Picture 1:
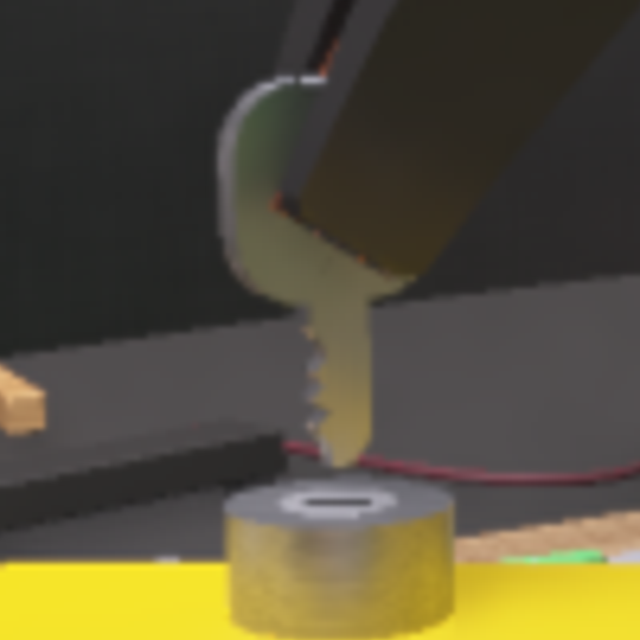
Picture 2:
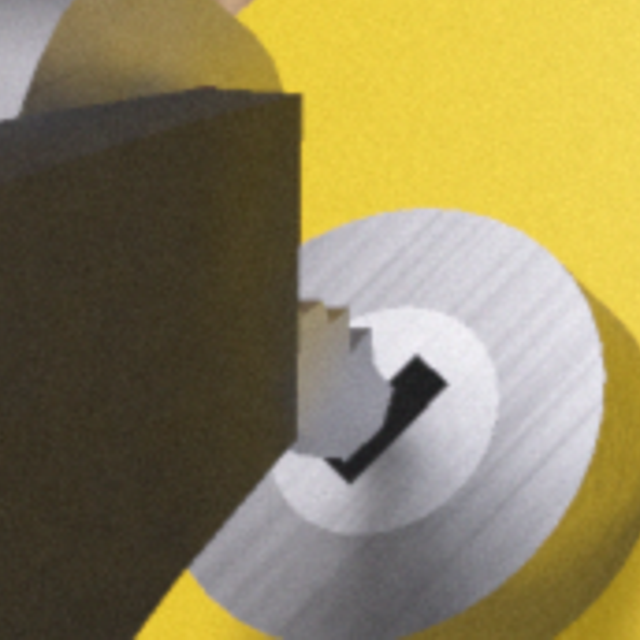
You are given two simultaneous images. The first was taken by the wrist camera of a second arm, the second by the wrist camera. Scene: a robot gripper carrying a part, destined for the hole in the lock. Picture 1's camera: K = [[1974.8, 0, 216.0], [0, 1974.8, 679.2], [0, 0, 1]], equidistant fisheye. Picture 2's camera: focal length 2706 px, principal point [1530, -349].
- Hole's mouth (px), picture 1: [338, 501]
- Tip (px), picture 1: [337, 463]
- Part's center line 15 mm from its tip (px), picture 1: [334, 330]
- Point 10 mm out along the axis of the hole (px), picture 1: [335, 413]
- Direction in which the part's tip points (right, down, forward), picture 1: [0.04, 0.94, 0.34]
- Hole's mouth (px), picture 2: [384, 418]
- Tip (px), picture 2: [363, 406]
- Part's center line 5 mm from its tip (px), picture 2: [326, 382]
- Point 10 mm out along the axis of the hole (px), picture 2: [317, 374]
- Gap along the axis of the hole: 4.3 mm
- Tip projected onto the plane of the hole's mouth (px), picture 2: [390, 424]
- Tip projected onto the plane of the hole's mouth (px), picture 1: [338, 500]
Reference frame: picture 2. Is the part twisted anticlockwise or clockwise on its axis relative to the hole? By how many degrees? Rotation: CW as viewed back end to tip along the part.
Anticlockwise, 34°
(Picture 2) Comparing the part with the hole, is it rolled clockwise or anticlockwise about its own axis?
Anticlockwise
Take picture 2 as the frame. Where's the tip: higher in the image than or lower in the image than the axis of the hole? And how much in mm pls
Lower, 0.3 mm
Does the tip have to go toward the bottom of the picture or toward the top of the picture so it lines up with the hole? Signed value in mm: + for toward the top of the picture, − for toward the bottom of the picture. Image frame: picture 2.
0.3
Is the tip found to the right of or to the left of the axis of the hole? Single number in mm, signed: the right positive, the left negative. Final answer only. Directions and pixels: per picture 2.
0.5
